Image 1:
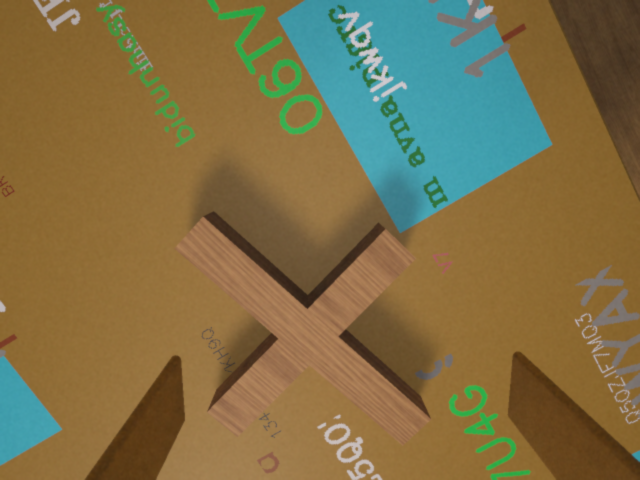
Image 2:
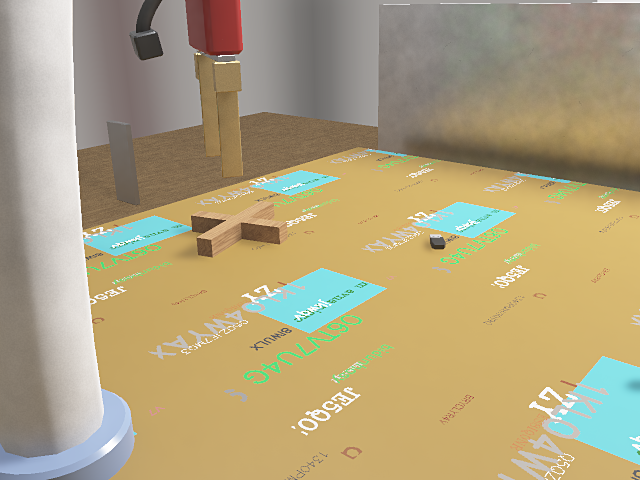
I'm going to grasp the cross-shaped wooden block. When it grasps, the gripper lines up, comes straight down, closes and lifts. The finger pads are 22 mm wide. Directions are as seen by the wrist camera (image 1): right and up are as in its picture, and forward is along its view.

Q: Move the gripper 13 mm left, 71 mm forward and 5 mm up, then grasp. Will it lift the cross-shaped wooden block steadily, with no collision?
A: Yes

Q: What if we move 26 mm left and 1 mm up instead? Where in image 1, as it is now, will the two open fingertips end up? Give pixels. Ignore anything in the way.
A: (97, 385) and (423, 381)

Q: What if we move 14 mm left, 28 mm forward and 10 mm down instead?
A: (170, 391) and (438, 387)

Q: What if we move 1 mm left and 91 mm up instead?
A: (181, 80) and (507, 80)

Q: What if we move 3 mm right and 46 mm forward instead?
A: (227, 350) and (467, 347)

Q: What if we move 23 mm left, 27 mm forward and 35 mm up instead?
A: (143, 266) and (413, 263)

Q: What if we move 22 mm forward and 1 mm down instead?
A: (203, 369) and (481, 366)

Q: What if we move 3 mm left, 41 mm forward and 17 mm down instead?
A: (208, 395) and (454, 392)
